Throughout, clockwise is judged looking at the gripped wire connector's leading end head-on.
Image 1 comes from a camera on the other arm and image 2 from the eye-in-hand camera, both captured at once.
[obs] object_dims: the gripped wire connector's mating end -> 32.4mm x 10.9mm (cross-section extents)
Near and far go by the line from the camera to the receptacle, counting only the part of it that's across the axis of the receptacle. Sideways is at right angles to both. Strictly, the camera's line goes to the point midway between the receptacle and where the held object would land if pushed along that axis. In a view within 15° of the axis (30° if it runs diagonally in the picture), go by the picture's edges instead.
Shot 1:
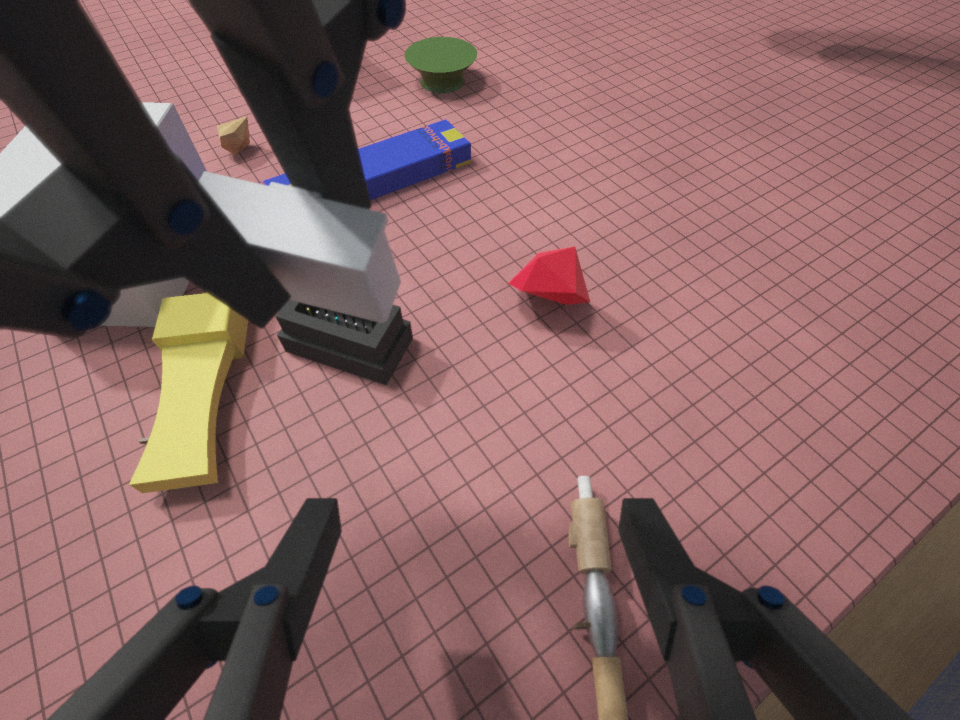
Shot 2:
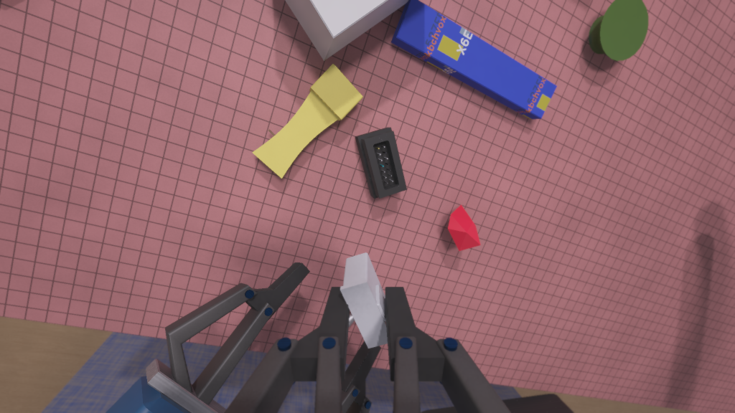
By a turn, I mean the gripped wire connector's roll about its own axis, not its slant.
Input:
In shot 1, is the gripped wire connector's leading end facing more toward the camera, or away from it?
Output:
Away
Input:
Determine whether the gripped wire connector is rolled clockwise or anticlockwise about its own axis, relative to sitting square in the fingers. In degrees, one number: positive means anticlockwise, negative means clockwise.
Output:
-19
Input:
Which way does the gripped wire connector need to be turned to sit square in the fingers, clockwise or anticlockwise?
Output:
Anticlockwise
